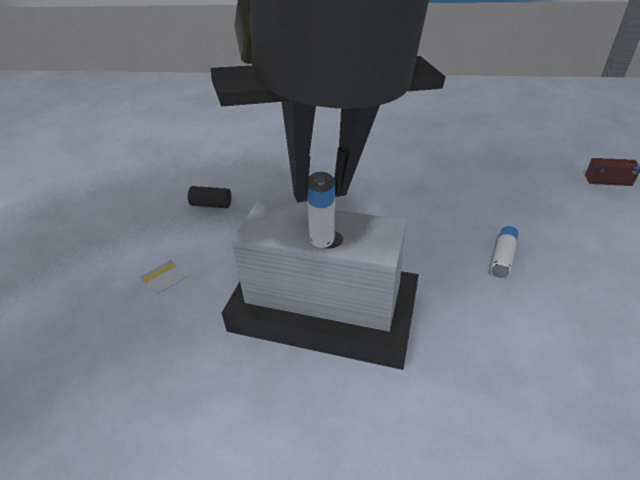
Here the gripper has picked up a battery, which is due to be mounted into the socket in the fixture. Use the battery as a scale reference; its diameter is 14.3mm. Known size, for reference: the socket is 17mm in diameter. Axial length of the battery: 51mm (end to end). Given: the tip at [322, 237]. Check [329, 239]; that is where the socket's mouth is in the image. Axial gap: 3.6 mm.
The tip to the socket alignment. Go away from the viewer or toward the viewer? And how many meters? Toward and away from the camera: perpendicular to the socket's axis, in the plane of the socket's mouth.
0.003 m away
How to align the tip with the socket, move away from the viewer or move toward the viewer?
Away
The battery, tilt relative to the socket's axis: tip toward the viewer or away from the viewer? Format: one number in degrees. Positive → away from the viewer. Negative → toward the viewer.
16
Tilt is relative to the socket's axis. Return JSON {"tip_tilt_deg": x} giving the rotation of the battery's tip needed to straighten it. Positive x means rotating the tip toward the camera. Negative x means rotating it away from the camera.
{"tip_tilt_deg": 16}
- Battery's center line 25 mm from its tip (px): [321, 212]
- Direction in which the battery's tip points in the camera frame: [0.02, 0.55, 0.84]
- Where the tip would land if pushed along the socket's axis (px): [322, 242]
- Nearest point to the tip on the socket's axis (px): [328, 234]
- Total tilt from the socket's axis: 16 degrees
